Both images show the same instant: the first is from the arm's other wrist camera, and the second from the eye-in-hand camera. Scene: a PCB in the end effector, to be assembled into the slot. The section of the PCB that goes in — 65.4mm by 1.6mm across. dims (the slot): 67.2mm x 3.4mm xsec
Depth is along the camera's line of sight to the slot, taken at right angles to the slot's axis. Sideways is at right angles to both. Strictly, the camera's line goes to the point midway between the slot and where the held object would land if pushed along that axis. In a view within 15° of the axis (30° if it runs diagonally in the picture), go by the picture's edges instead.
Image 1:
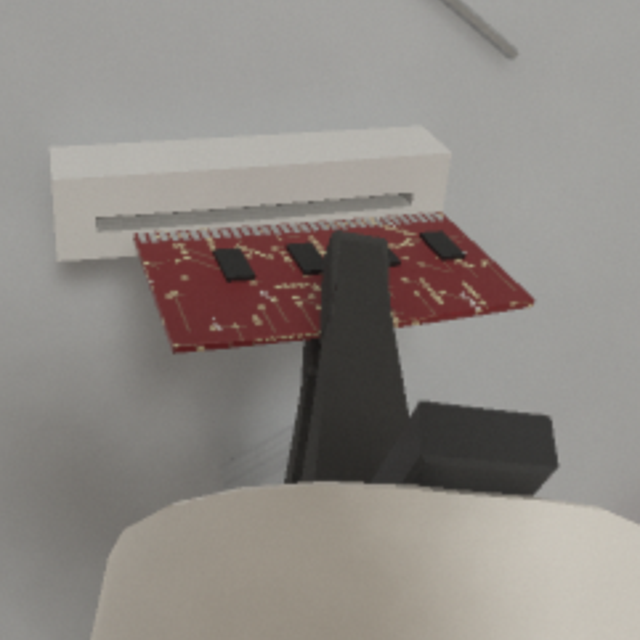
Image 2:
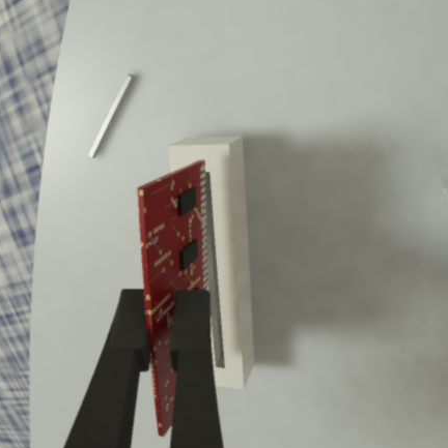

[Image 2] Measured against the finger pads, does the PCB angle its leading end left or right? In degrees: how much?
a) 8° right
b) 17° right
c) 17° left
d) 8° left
b
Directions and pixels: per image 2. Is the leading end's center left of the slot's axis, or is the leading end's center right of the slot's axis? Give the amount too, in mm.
Left, 3.2 mm
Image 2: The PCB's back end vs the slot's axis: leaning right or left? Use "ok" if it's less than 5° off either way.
ok
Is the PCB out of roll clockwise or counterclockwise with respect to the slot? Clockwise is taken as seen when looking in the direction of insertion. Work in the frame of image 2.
Clockwise
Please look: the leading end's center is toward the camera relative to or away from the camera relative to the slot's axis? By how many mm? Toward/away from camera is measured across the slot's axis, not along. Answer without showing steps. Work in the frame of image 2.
Toward, 4.5 mm
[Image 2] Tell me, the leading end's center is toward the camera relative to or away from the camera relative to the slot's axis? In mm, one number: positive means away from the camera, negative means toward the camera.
-4.5
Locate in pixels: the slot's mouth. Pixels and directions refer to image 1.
[262, 212]
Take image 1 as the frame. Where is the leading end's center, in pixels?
[296, 226]
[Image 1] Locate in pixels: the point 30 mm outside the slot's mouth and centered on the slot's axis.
[306, 293]
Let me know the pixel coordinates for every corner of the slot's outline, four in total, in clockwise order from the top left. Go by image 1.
[95, 217], [413, 192], [411, 206], [96, 232]
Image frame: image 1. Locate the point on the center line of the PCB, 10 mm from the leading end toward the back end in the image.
[314, 250]
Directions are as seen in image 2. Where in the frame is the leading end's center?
[205, 271]
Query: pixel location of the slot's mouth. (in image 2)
[212, 278]
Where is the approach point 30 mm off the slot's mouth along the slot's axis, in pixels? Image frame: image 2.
[177, 327]
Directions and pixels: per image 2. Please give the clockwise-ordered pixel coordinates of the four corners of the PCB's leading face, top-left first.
[200, 163], [205, 164], [210, 362], [205, 361]
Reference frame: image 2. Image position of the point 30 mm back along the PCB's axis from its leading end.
[162, 316]
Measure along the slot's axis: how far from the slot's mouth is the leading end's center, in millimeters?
6.4 mm
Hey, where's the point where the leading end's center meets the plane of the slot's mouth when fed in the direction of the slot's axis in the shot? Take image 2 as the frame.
[211, 262]
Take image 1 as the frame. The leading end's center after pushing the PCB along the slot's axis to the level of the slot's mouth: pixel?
[287, 211]
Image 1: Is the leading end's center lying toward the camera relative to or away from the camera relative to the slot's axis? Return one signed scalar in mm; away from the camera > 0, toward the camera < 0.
2.8
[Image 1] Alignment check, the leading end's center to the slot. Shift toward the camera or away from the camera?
Toward
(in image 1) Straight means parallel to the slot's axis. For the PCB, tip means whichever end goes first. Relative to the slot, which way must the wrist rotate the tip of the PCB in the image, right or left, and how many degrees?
Right, 3 degrees
